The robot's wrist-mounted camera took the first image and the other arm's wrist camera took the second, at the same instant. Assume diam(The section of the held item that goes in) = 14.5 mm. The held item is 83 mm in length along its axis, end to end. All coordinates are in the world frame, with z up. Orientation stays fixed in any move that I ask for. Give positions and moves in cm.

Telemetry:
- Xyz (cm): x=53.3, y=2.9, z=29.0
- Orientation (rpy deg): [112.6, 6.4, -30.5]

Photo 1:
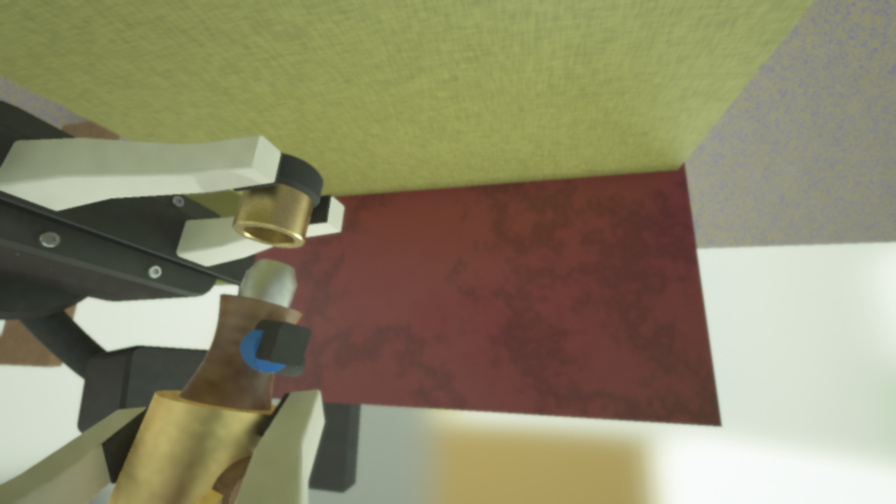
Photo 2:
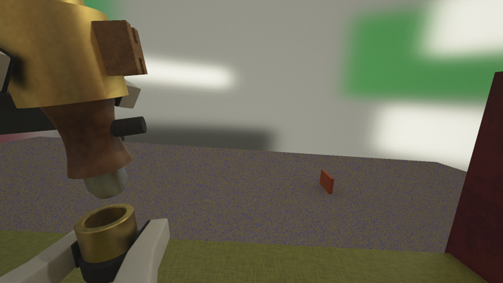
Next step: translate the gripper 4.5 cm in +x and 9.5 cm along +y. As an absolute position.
x=57.8, y=12.4, z=29.0
